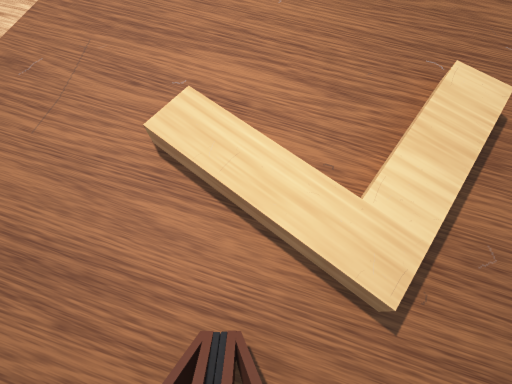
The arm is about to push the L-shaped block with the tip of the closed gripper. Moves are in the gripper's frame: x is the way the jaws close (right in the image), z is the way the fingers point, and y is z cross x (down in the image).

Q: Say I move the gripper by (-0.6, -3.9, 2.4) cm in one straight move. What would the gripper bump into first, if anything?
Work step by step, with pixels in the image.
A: Path of the gripper's tip: (220, 339) to (209, 205)
Height above the table: 0.6 cm to 1.3 cm
Nothing is in the way.
Answer: Nothing
